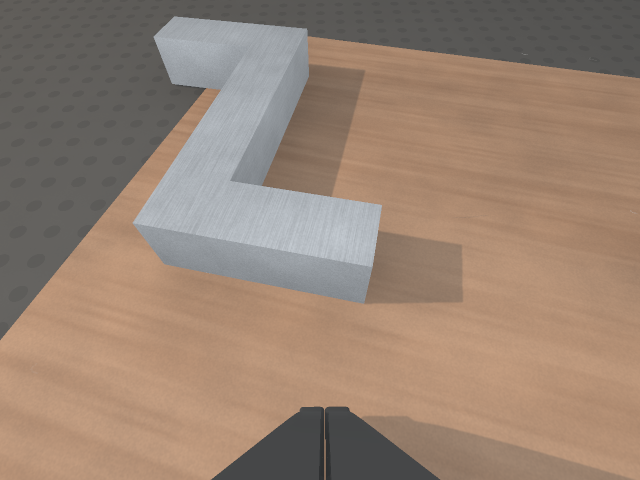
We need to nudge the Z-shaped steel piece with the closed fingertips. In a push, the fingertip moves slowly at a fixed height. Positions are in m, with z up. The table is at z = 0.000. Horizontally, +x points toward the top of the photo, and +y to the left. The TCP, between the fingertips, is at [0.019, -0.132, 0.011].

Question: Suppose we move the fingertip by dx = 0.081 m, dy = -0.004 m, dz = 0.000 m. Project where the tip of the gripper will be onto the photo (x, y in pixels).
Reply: [332, 195]

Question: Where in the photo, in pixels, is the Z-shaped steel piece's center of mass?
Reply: [247, 127]

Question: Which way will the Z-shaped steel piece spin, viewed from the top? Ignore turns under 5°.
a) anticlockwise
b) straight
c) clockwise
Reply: a

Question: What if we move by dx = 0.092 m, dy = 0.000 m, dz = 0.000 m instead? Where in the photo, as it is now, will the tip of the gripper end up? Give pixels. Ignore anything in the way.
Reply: [323, 175]
